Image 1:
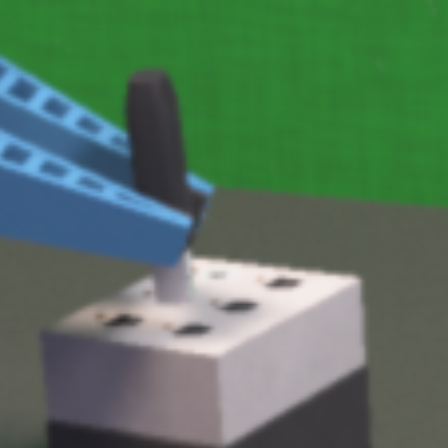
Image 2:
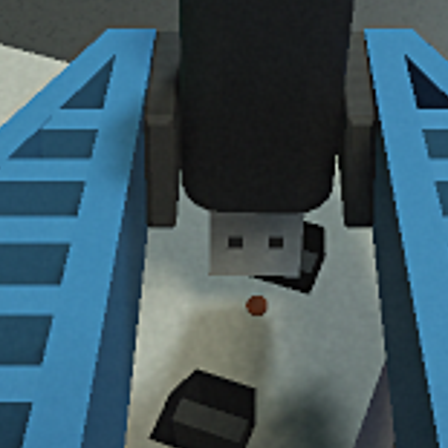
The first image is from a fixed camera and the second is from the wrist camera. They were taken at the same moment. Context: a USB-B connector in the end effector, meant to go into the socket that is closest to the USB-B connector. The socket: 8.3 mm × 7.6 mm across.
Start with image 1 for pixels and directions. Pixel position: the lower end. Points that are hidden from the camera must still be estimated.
(176, 297)
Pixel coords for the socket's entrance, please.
(193, 330)
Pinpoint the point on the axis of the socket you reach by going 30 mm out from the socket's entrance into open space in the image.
(182, 196)
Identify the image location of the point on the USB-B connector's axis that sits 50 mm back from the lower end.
(147, 75)
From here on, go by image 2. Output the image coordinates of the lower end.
(253, 242)
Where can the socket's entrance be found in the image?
(282, 249)
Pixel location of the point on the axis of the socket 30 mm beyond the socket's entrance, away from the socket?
(264, 43)
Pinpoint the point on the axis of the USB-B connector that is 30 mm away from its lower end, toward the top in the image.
(264, 29)
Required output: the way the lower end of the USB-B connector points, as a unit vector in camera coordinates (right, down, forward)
[-0.03, 0.71, 0.71]
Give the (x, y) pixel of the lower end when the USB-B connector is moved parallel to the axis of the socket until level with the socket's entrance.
(258, 282)
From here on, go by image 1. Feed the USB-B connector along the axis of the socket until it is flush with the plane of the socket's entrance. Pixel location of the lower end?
(179, 327)
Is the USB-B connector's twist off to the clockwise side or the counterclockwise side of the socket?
counterclockwise
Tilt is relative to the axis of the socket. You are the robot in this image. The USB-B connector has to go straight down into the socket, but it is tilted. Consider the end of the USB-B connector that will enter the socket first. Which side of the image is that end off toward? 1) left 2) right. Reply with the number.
2
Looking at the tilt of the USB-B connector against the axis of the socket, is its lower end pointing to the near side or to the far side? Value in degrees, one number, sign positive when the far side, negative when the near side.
4.6
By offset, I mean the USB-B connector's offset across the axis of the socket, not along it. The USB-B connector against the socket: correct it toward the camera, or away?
toward the camera
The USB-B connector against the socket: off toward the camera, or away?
away
